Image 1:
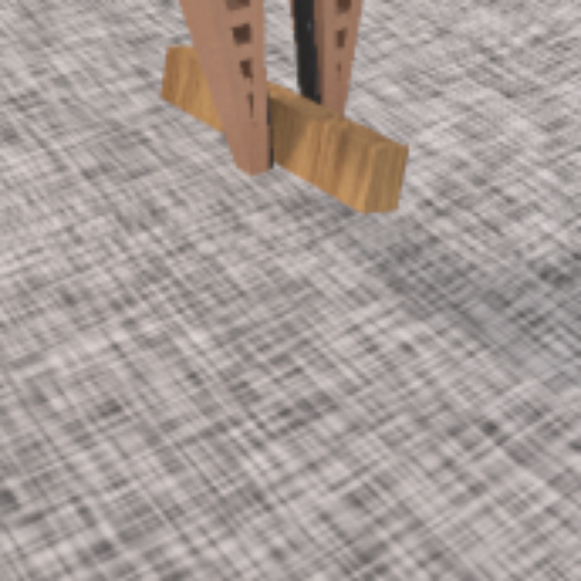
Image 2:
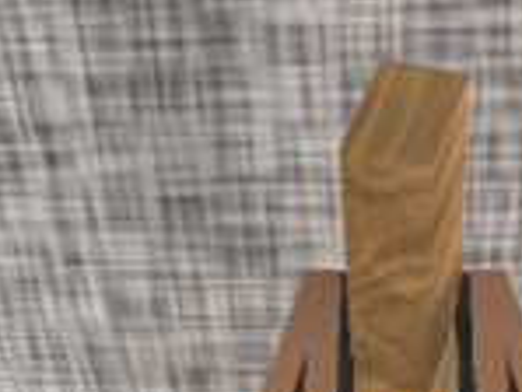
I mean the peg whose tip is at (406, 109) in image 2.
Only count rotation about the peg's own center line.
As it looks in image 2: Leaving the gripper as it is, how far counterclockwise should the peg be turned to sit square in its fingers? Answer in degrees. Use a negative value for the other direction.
17

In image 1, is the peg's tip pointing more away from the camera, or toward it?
toward

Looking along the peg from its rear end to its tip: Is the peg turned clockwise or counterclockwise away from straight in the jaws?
counterclockwise

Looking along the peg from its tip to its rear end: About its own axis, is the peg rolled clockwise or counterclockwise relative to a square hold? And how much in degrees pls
17 degrees clockwise

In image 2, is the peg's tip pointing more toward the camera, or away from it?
toward
